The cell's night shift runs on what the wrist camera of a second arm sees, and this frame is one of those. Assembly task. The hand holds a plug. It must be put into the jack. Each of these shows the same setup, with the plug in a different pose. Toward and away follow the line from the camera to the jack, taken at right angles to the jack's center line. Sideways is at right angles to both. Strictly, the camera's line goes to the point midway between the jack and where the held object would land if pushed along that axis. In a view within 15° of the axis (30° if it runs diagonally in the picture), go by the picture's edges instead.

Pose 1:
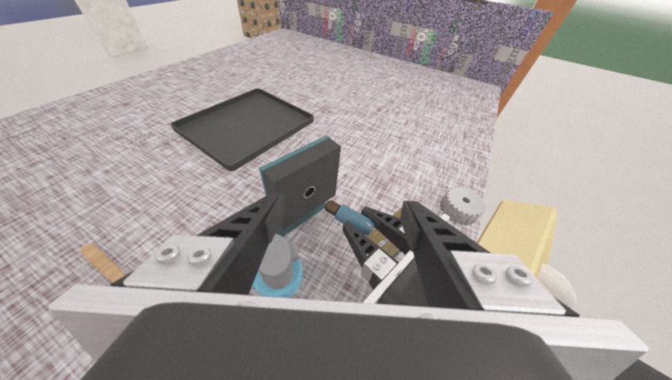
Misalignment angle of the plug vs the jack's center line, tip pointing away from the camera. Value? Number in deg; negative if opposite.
-6
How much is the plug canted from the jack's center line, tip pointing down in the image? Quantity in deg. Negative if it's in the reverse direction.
11
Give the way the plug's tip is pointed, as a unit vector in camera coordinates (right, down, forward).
[-0.83, -0.46, 0.32]

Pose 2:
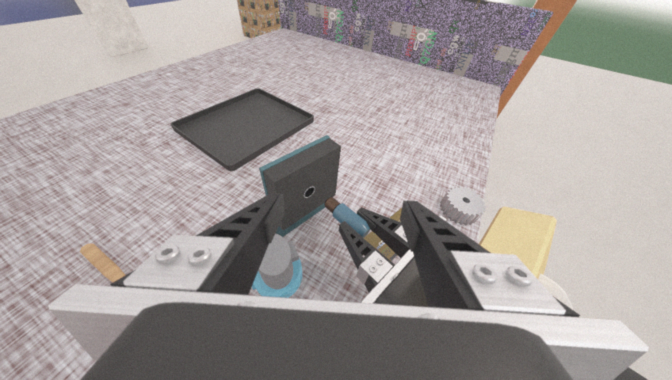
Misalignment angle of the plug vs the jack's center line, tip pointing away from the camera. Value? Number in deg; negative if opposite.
-1
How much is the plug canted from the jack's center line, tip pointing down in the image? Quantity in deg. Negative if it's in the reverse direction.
2
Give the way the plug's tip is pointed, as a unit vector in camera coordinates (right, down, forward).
[-0.71, -0.56, 0.43]

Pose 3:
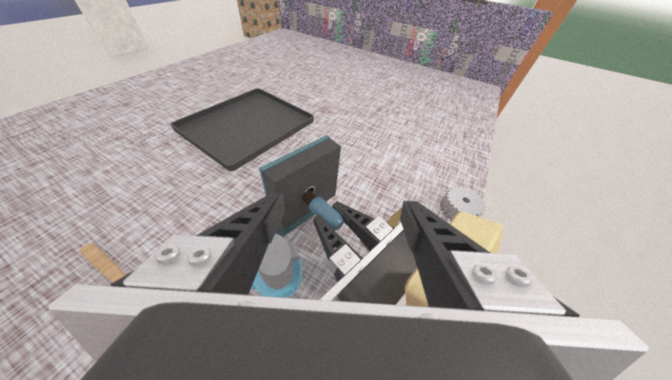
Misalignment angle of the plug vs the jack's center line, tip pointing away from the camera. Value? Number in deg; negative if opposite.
0
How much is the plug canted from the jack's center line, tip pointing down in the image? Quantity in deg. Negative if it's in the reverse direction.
0
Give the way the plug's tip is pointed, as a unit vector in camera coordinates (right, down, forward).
[-0.69, -0.57, 0.44]

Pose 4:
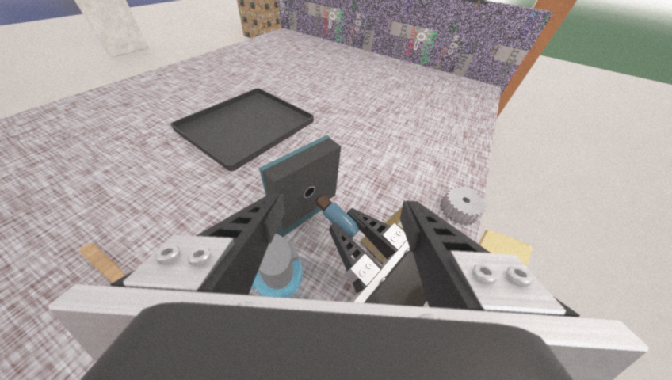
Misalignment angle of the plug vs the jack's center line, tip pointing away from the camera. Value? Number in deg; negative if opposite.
-10
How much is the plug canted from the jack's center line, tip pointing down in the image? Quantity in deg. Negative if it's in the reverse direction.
-3
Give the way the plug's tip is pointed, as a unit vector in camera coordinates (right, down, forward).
[-0.69, -0.67, 0.28]

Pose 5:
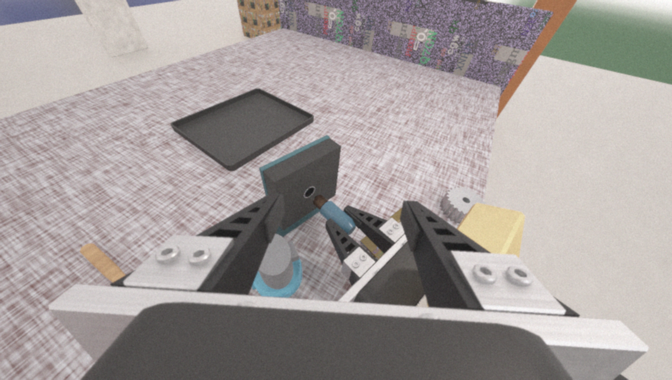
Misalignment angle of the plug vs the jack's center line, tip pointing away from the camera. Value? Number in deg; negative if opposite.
0
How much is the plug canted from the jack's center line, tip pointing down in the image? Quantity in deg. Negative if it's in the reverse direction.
0
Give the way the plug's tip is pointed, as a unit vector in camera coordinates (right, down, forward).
[-0.69, -0.58, 0.44]

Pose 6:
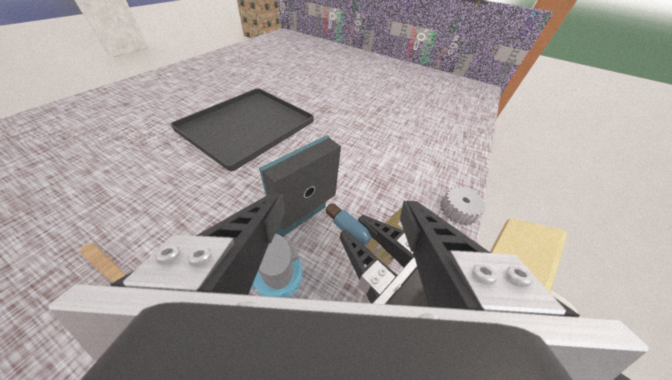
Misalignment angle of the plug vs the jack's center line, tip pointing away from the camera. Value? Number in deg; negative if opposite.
0
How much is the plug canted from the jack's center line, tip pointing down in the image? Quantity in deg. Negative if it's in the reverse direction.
0
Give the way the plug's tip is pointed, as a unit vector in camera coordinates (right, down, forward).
[-0.69, -0.58, 0.44]

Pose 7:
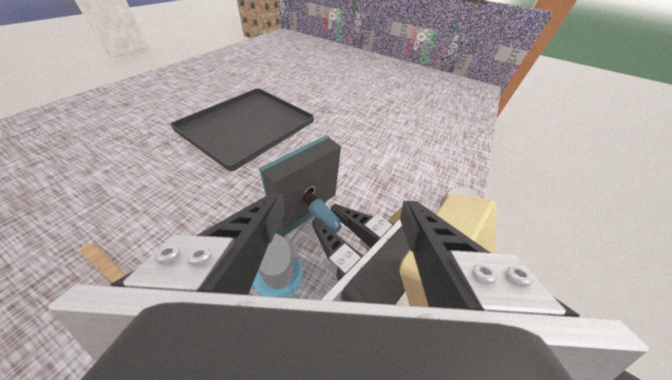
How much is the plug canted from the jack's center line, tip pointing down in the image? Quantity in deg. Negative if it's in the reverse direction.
-4
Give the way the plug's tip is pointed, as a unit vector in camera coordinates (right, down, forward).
[-0.64, -0.63, 0.44]
